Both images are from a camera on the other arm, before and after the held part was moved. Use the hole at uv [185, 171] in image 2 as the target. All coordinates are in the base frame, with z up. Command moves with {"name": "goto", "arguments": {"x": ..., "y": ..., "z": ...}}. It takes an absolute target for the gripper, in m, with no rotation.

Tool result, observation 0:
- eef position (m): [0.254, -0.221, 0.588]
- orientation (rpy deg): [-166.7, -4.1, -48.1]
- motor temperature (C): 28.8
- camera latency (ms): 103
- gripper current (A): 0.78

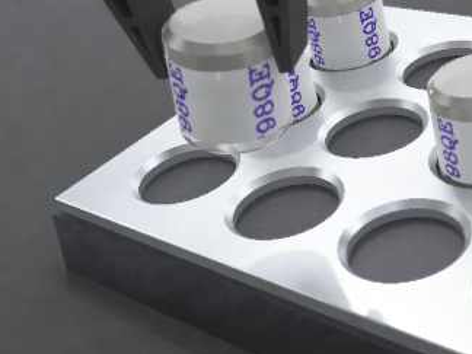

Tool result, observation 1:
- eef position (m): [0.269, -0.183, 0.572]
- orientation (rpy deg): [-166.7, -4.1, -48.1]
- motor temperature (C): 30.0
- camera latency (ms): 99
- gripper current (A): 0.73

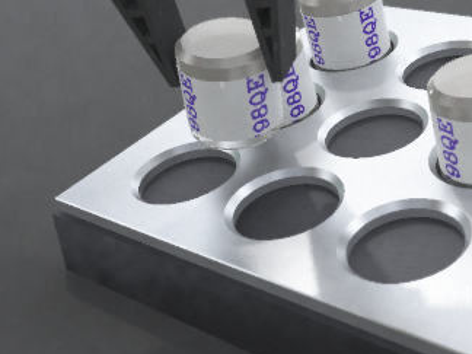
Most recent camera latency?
99 ms

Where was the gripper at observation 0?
[0.254, -0.221, 0.588]

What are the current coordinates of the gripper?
[0.269, -0.183, 0.572]
